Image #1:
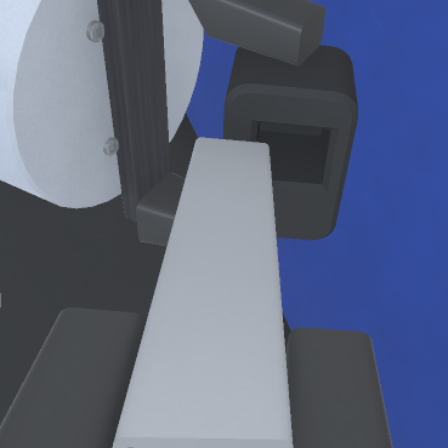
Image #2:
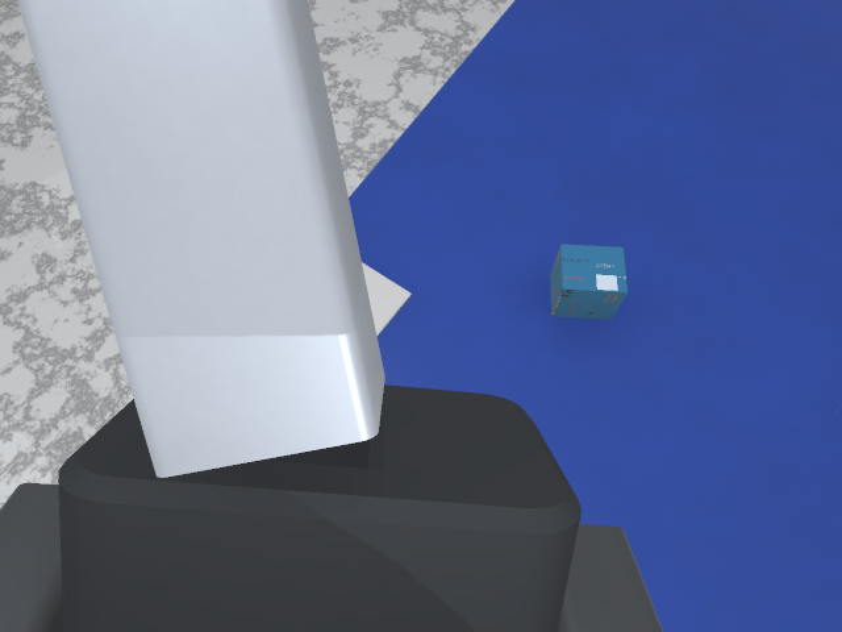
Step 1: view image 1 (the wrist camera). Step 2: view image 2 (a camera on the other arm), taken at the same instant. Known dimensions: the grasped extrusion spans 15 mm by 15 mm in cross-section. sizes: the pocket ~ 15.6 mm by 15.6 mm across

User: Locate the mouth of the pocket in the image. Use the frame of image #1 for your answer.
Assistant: (291, 158)

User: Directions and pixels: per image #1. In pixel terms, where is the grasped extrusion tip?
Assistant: (230, 173)

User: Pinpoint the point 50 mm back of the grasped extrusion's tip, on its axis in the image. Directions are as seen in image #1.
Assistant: (215, 332)

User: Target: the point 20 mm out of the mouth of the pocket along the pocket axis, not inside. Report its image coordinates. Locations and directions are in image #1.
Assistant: (288, 224)

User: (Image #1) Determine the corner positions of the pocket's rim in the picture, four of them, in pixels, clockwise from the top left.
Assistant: (257, 126), (331, 133), (321, 188), (253, 182)

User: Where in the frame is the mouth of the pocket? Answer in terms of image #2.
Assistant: (292, 417)

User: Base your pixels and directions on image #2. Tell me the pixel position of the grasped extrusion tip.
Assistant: (286, 418)

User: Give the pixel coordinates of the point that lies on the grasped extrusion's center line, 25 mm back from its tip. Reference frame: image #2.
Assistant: (204, 78)

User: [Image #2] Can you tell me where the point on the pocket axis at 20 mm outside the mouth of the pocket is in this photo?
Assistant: (306, 214)

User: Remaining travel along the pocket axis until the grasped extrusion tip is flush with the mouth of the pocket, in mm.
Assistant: 5.5 mm

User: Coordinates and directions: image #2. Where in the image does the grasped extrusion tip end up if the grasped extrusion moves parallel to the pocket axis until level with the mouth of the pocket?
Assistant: (282, 483)

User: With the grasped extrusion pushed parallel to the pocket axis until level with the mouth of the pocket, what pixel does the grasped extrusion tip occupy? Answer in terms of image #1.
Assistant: (233, 157)

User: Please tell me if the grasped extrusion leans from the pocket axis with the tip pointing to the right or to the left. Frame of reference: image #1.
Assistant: Left

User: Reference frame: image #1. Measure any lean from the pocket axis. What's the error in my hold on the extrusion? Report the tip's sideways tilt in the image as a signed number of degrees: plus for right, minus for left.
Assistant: -3°

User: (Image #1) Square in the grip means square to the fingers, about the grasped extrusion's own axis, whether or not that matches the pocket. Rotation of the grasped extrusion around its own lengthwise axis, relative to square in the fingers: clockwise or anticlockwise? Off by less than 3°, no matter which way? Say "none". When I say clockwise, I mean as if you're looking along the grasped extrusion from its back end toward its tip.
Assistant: none

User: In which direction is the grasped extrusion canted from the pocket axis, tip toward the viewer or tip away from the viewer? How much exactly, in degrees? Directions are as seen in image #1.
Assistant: Away, 17°

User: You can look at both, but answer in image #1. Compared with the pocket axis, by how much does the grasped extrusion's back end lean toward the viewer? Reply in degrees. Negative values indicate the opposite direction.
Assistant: 17

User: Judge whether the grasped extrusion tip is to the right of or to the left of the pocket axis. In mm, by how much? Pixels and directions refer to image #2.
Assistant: Left, 0.5 mm

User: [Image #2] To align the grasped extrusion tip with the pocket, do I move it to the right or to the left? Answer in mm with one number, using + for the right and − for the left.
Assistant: 0.5

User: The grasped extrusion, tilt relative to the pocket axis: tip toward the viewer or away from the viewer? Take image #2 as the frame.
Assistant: Toward

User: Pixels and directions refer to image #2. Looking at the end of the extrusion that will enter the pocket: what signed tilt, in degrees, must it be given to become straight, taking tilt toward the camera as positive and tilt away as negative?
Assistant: -6°
